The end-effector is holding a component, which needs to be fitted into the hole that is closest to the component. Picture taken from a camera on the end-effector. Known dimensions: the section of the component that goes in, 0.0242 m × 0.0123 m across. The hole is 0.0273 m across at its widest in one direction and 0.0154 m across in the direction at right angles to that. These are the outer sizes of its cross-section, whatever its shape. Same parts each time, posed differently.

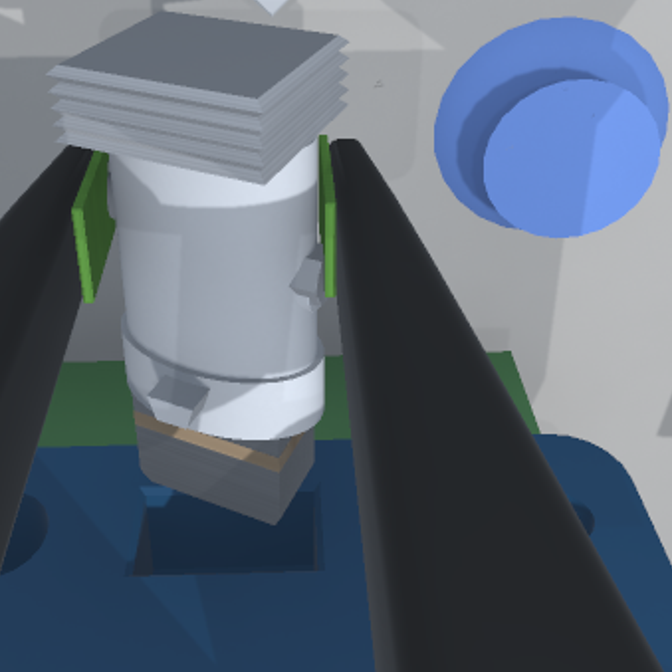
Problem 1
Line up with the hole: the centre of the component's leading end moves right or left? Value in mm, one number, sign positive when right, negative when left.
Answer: -0.6
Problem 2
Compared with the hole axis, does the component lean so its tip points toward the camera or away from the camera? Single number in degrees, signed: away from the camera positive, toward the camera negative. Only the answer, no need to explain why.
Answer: 0
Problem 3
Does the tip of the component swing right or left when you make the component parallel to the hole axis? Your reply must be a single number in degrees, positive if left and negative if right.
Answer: 0
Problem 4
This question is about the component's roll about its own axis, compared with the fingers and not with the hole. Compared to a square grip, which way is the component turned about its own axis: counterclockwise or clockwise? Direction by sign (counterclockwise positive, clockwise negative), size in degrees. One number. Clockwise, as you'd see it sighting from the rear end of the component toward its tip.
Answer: -26
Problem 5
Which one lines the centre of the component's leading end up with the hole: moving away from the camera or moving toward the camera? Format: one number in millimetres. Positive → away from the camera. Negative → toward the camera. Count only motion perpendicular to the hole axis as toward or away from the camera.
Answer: -6.0
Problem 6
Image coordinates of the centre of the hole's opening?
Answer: (227, 526)
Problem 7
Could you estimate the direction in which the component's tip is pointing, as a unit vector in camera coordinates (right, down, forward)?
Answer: [0.01, 0.90, 0.44]
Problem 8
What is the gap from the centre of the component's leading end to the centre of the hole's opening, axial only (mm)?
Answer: 4.0 mm

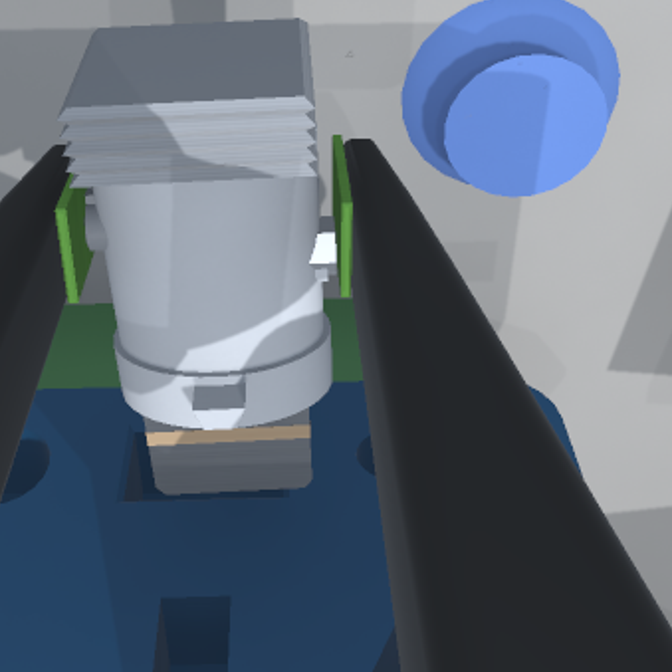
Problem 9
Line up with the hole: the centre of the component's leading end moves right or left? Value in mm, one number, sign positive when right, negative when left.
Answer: -5.1
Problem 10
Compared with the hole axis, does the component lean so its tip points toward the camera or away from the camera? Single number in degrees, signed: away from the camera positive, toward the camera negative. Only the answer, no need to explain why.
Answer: -1
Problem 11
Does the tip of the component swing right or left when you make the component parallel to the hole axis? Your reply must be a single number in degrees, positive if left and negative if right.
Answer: 2
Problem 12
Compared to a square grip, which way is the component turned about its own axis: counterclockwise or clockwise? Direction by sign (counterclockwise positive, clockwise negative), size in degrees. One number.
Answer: 0
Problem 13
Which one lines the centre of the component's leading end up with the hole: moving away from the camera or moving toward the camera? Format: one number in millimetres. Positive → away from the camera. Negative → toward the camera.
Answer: 11.0
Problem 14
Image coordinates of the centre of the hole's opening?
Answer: (205, 459)
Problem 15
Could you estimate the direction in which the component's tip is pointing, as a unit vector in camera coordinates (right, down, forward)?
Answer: [0.04, 0.86, 0.51]
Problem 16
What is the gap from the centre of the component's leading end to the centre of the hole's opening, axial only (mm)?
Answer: 10.8 mm

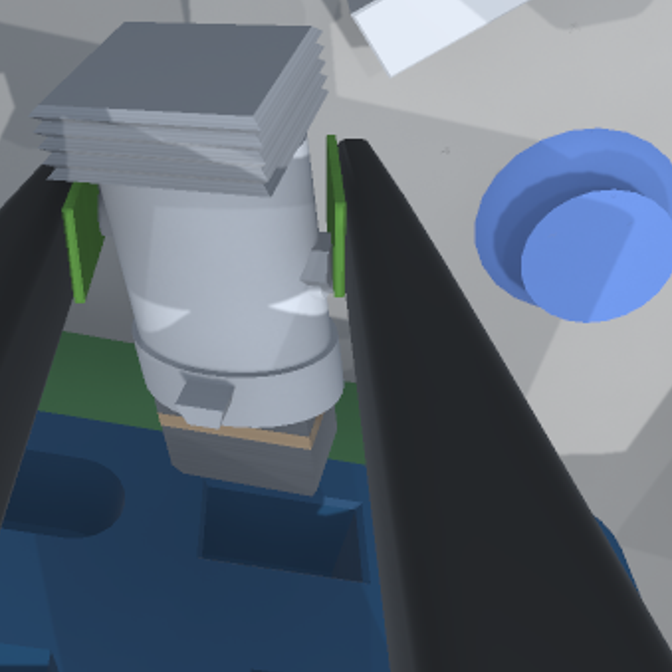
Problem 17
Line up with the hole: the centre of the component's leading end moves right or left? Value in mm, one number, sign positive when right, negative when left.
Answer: 7.9
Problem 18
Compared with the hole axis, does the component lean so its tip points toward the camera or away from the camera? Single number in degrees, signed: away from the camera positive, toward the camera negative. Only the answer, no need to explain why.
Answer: 10
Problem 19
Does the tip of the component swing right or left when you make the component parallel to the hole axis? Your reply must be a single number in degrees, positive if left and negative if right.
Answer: 18
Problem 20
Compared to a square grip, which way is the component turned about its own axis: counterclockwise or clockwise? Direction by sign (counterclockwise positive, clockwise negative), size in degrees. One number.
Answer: -18
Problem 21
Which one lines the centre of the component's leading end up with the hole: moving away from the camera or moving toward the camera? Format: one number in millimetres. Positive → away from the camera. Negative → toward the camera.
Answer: 2.7
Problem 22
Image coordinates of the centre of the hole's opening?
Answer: (284, 528)
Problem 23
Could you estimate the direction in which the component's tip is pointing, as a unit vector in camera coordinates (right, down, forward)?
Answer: [0.11, 0.84, 0.53]
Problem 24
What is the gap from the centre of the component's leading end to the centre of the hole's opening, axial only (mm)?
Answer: 15.8 mm

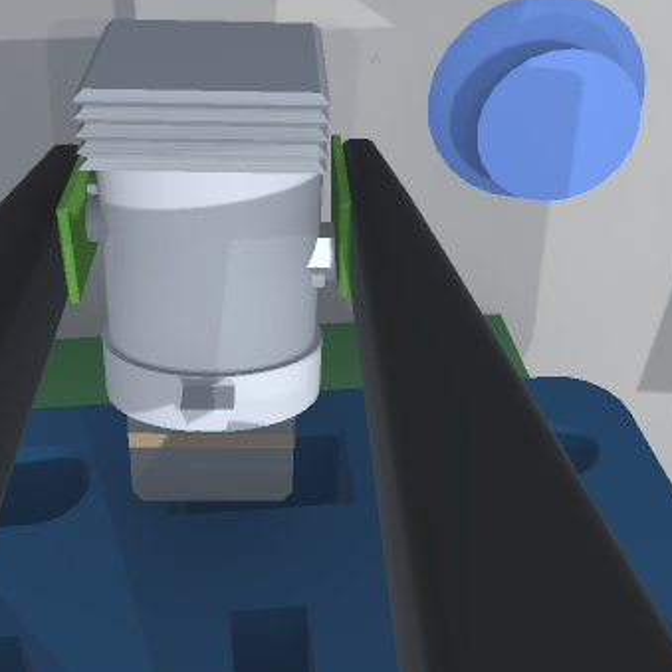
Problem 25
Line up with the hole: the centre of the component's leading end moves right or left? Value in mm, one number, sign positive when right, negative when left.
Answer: 7.4
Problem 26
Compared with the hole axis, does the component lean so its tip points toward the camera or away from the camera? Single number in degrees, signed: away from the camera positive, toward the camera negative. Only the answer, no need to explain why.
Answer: 2
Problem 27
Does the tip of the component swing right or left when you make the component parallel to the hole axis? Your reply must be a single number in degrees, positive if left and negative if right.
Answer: -2
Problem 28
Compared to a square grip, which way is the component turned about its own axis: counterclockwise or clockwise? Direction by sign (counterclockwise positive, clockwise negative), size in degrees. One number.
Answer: 0
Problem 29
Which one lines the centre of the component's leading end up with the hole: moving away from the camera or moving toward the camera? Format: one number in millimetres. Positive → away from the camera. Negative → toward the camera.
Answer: 3.1
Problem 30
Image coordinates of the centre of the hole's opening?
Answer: (260, 468)
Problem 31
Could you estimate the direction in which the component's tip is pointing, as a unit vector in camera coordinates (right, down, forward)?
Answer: [-0.03, 0.88, 0.47]
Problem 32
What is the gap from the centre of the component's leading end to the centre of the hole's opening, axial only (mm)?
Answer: 2.8 mm

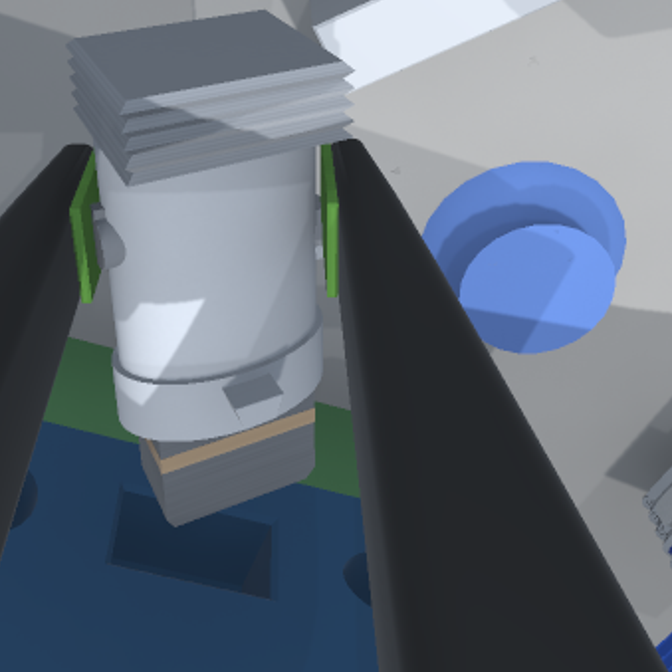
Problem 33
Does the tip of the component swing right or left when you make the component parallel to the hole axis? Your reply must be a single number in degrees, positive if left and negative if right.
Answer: 20
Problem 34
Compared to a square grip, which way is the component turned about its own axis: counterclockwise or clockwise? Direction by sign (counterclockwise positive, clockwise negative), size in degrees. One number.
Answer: 24
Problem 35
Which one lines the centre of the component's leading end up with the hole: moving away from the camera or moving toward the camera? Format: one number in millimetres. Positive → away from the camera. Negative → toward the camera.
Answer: 3.7
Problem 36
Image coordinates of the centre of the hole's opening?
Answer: (197, 539)
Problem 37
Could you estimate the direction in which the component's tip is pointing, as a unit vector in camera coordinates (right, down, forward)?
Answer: [0.01, 0.90, 0.44]
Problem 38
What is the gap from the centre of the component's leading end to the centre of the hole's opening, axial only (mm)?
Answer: 19.0 mm

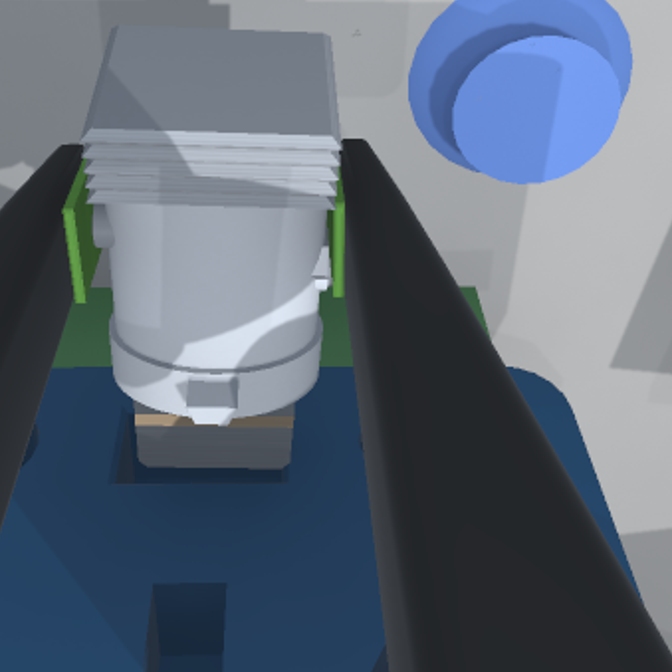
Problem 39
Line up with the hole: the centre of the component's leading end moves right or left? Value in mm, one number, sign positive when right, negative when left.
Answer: -2.4
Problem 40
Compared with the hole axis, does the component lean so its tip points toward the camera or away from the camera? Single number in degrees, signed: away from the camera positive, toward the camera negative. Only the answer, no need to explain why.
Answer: 6
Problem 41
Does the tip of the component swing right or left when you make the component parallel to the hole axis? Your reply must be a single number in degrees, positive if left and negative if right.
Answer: -1
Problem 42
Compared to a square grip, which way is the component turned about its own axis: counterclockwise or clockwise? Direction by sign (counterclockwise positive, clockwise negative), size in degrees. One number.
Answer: 0
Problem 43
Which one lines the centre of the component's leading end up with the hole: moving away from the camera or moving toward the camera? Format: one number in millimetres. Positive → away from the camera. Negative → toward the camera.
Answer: 1.7
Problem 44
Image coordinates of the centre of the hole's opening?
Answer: (201, 442)
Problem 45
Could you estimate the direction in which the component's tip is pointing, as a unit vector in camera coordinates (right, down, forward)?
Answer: [-0.06, 0.80, 0.60]
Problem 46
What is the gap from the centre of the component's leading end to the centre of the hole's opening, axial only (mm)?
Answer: 2.4 mm

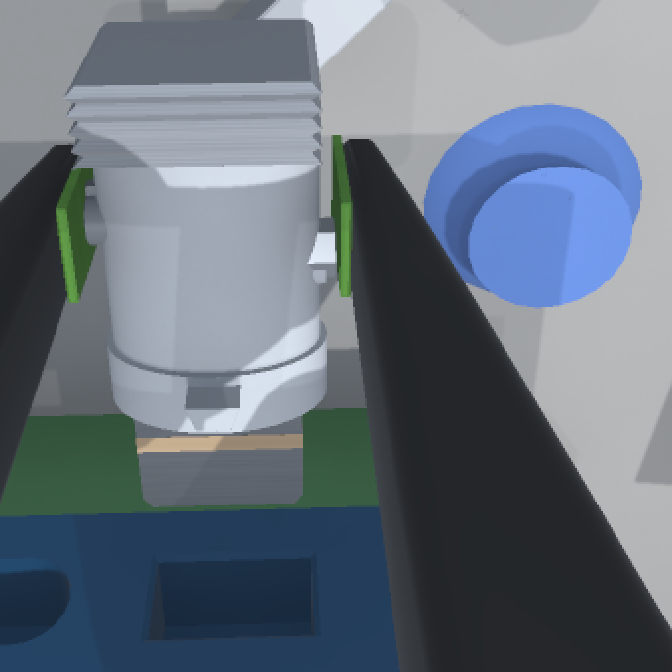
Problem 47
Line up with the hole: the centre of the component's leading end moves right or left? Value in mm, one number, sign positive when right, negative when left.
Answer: 0.0
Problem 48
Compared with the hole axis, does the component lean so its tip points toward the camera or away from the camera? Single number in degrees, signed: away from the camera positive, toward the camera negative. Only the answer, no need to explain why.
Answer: 0
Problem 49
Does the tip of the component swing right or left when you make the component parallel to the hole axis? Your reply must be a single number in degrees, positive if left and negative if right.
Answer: 0
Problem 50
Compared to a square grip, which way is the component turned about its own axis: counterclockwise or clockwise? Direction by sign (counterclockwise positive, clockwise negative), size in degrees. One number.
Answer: 0
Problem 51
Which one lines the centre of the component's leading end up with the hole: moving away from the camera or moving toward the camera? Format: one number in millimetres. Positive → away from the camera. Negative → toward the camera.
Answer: 0.0
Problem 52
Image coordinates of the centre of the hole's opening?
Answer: (232, 593)
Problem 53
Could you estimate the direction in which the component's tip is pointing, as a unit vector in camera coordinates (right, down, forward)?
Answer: [0.01, 0.90, 0.44]
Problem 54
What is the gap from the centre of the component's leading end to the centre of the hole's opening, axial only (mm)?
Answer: 26.4 mm

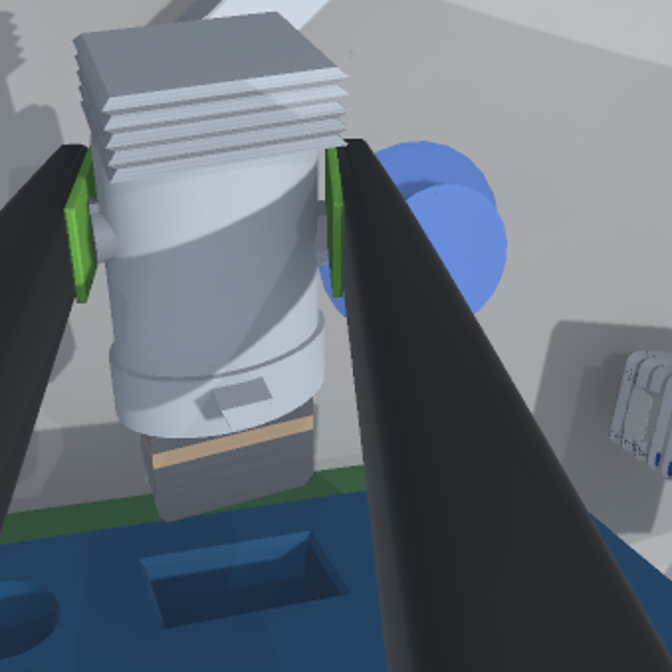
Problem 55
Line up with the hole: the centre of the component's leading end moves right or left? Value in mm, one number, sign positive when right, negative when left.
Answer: 3.1
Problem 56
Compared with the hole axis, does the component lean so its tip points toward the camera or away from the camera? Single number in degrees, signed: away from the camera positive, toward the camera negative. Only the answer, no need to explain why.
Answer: 16
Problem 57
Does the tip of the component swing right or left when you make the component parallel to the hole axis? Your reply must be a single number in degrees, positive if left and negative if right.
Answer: 4
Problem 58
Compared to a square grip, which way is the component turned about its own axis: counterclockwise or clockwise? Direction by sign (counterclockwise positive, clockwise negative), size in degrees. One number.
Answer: 18
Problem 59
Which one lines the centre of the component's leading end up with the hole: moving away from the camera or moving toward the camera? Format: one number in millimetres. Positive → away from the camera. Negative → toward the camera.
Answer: -5.7
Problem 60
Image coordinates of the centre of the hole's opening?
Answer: (243, 575)
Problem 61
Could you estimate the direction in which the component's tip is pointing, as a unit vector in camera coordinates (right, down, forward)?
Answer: [0.01, 0.90, 0.44]
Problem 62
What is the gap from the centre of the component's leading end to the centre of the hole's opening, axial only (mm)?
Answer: 13.1 mm
